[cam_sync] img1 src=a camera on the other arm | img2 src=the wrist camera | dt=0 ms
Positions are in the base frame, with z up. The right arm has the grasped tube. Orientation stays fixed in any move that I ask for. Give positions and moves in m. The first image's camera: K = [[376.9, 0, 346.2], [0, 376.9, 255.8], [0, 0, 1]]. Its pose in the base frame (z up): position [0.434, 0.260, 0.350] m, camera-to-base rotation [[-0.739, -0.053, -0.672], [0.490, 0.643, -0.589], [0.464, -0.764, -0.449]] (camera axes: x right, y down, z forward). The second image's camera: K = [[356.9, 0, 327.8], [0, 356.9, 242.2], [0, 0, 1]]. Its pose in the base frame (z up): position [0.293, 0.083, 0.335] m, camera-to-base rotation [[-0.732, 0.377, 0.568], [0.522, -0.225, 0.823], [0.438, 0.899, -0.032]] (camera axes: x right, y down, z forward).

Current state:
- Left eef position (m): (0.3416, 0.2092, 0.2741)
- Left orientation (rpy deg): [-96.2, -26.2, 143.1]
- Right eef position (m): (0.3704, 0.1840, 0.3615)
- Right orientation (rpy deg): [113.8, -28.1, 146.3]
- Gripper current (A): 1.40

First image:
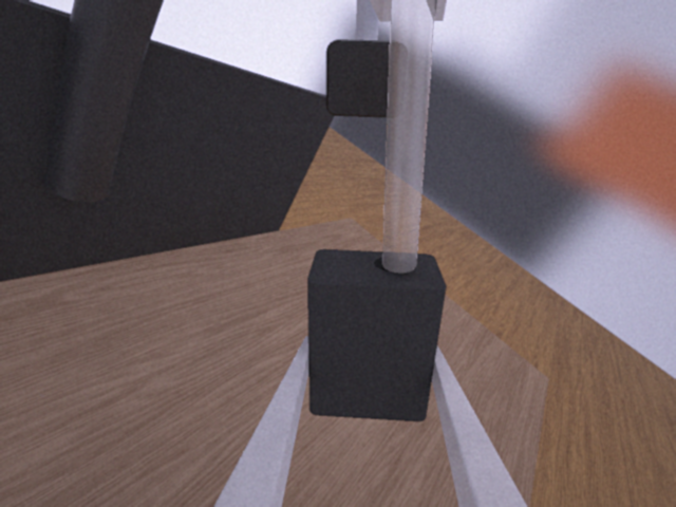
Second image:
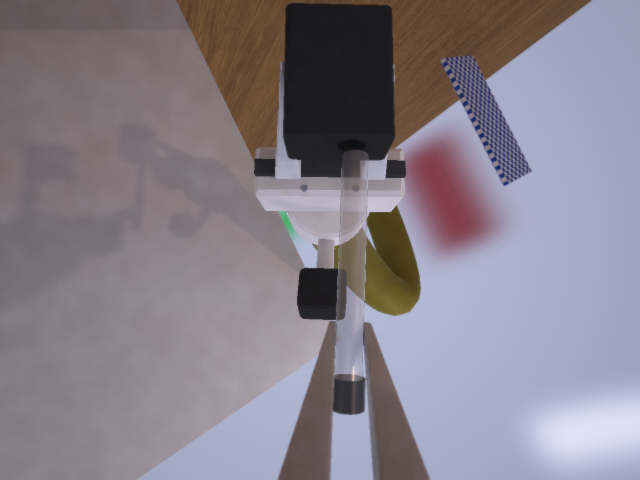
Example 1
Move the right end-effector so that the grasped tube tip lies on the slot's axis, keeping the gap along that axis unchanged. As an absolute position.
(0.3690, 0.1796, 0.3603)
